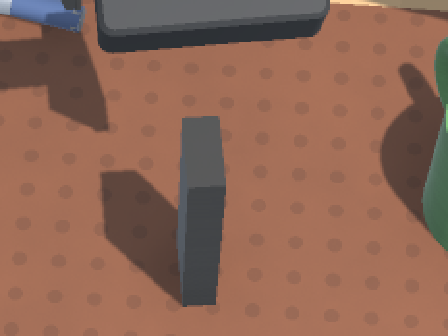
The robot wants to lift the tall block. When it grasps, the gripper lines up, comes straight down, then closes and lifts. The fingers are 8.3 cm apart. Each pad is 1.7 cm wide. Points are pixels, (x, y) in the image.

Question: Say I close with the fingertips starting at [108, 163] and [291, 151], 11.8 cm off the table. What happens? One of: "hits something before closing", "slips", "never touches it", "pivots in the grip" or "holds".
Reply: holds
